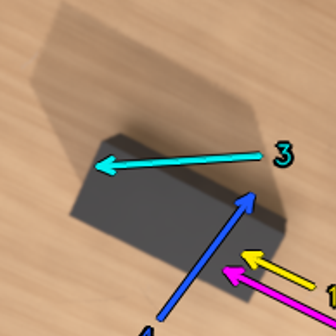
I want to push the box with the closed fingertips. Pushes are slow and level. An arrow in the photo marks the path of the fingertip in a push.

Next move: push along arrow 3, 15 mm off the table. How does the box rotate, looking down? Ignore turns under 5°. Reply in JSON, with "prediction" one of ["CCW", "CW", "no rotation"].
{"prediction": "CCW"}
